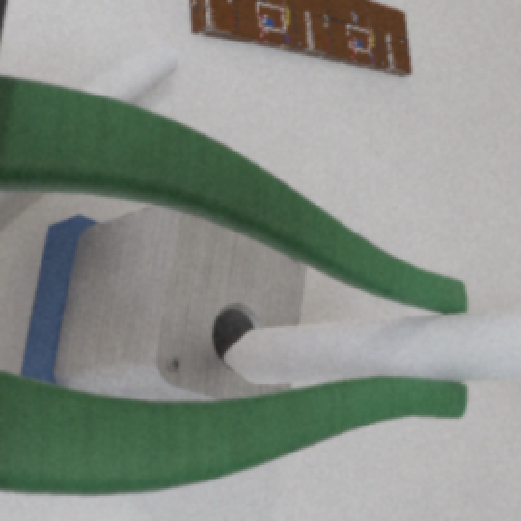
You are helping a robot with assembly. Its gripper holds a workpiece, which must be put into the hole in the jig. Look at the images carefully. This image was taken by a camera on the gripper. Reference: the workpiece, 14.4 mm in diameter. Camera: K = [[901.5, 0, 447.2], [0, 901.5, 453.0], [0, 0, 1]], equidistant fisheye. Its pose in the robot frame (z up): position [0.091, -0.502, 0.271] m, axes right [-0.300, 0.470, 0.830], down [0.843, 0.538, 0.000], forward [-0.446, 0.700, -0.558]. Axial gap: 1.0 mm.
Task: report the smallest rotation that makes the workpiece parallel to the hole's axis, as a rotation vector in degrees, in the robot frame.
[-4, -6, 0]
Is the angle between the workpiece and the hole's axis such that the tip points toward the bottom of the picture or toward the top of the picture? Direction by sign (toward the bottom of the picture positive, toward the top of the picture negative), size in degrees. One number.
-2
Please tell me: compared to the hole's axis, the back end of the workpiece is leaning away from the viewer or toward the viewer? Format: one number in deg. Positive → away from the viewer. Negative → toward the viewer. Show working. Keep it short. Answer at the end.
If it were straight, the workpiece would be seen about 43° from end-on
It's seen about 36° from end-on
Its back end leans 43 - 36 = 7° toward the viewer, so its tip points away from the viewer
Answer: -7
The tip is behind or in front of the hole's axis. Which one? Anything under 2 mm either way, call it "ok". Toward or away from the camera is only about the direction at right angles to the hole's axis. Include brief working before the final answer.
Tip at [229, 358], hole at [238, 337]
Gap along the axis ≈ 1.0 mm
Pushed straight in, it lands at [226, 358]
Its miss has a component of 13.7 px toward the viewer
Scale that way ≈ 2.63 px/mm
Offset = 13.7 / 2.63 = 5.2 mm
Answer: In front
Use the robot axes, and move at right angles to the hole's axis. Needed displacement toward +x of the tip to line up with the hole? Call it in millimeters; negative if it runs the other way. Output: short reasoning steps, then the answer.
Move toward the bottom of the picture ≈ -5.4 mm, along [0.74, 0.67, 0.00]
Move away from the viewer ≈ 5.2 mm, along [-0.67, 0.74, 0.00]
x: -5.4 × 0.74 + 5.2 × -0.67 = -7.5 mm
Answer: -7.5
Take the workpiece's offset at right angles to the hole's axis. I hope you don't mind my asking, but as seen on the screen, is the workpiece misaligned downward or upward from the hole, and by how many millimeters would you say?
Downward, 5.4 mm
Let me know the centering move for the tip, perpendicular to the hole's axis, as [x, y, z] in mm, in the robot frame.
[-7.5, 0.2, 0.0]
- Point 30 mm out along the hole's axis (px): [317, 327]
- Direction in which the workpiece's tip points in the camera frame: [-0.76, -0.05, 0.65]
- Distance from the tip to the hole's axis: 7.5 mm
